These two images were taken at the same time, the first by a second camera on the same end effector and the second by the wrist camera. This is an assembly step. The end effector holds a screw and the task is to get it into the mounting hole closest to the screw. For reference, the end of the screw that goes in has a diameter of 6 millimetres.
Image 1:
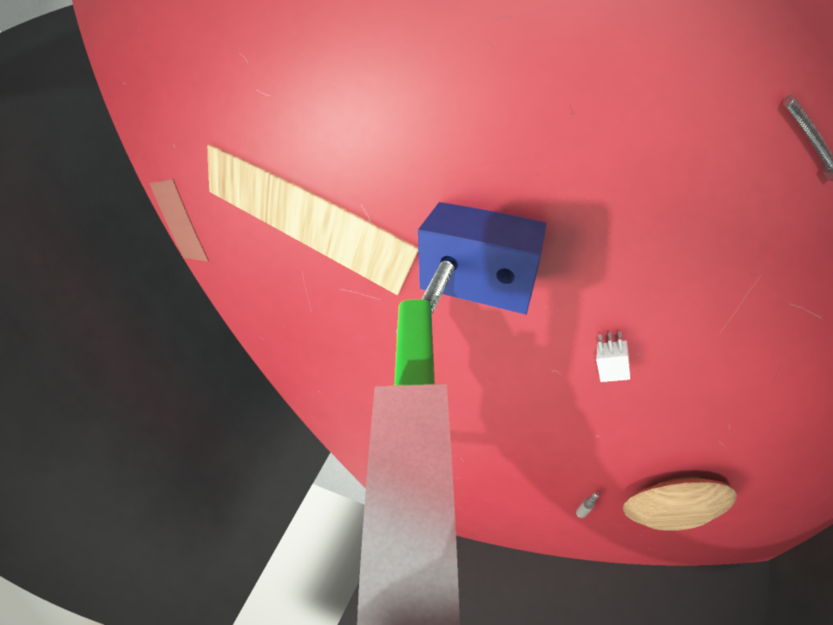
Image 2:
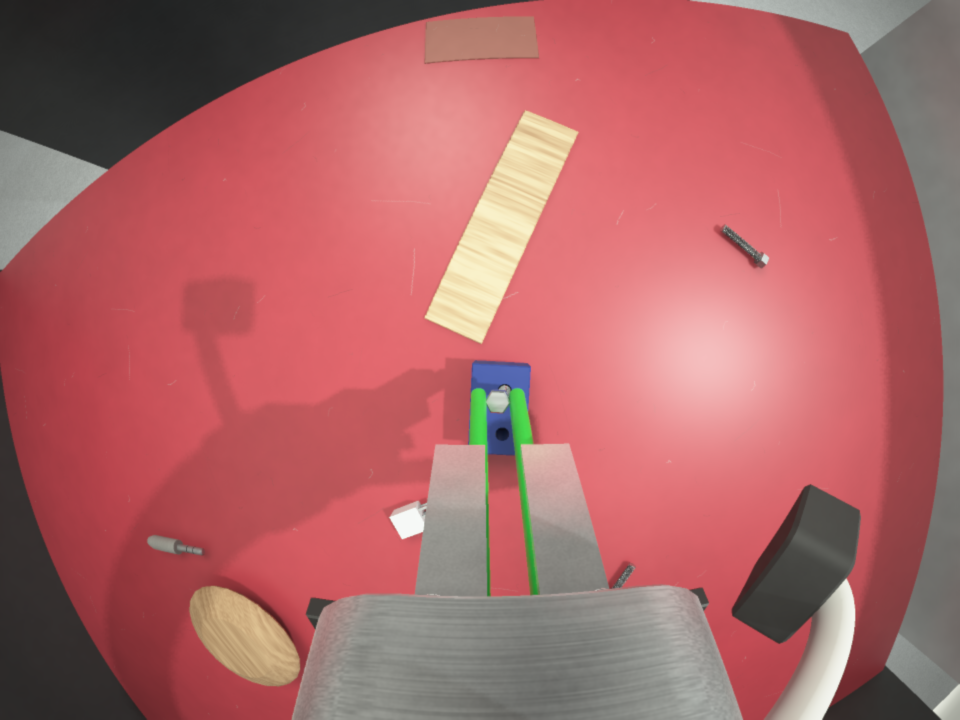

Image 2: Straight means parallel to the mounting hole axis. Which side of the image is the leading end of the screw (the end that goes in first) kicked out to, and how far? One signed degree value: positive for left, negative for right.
-5°
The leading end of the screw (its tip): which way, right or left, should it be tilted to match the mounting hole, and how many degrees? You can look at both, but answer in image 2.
Left, 5°
